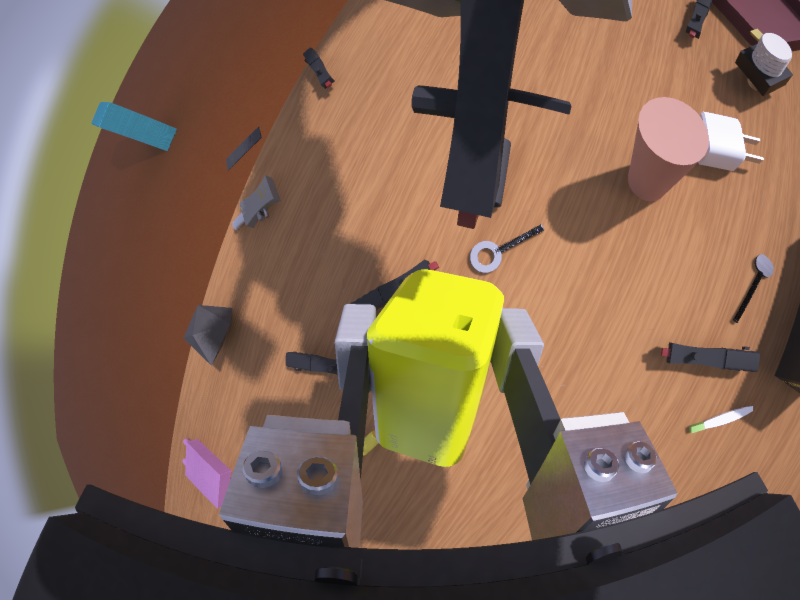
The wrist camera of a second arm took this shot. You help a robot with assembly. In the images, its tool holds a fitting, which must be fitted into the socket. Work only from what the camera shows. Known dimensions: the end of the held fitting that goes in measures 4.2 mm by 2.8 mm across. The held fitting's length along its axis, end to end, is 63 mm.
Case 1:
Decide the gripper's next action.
Tilt the fitting's back end 3.2° left and 10.4° away from the camera, pivoting on its tip. Twist it 2.6° clockwise, as seen from its back end. Move the fitting 1.2 mm right and 5.1 mm away from the camera. Then push it straight in.
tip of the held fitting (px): [467, 220]
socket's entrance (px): [462, 322]
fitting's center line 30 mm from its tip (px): [492, 24]
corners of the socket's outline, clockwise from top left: [457, 314], [473, 317], [468, 331], [451, 327]
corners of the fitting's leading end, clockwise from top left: [461, 212], [478, 216], [474, 229], [456, 225]
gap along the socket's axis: 24.3 mm
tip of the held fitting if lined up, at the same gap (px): [476, 210]
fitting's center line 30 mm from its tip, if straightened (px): [479, 26]
